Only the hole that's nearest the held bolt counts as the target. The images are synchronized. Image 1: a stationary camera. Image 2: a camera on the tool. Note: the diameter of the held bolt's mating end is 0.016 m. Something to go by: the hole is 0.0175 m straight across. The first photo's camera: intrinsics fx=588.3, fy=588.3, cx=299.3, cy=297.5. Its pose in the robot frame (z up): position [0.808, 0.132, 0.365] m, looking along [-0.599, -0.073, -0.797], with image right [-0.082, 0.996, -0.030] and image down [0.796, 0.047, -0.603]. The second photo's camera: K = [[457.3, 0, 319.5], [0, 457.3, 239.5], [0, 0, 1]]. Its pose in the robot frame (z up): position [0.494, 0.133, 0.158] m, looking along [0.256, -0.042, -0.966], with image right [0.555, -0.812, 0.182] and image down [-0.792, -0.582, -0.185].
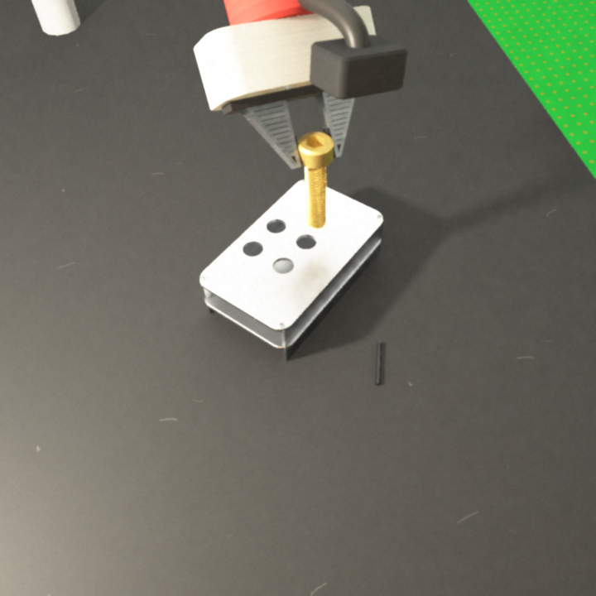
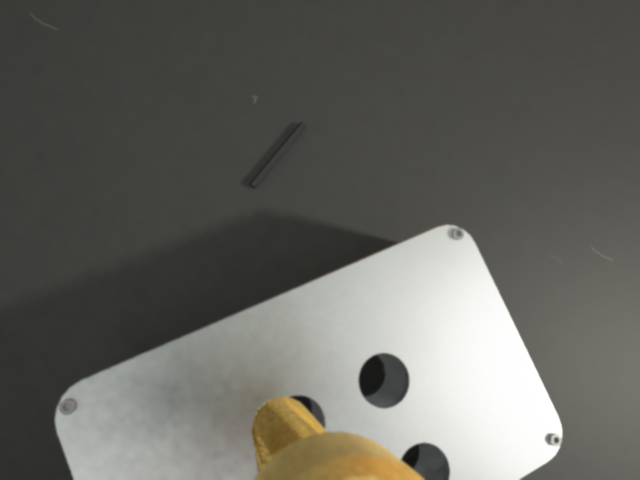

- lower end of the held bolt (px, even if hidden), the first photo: (316, 222)
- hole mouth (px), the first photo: (306, 241)
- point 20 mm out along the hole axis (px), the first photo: (305, 224)
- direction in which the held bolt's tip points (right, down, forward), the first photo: [0.03, 0.60, 0.80]
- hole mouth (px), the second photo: (297, 424)
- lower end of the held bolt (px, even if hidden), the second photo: (281, 426)
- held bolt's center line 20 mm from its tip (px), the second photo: (290, 445)
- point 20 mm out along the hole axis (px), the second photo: (307, 439)
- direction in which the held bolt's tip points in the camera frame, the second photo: [-0.18, 0.19, 0.97]
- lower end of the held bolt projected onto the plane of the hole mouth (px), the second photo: (274, 412)
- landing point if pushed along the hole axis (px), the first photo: (316, 241)

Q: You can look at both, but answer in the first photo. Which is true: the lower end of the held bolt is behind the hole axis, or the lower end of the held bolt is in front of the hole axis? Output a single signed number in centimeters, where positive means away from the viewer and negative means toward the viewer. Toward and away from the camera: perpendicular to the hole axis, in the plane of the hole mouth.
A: 0.03

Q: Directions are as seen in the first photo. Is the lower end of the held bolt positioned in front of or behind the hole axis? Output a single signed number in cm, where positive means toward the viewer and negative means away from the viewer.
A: -0.03

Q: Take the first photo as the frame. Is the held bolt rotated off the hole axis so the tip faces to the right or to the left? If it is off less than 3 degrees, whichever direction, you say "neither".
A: neither
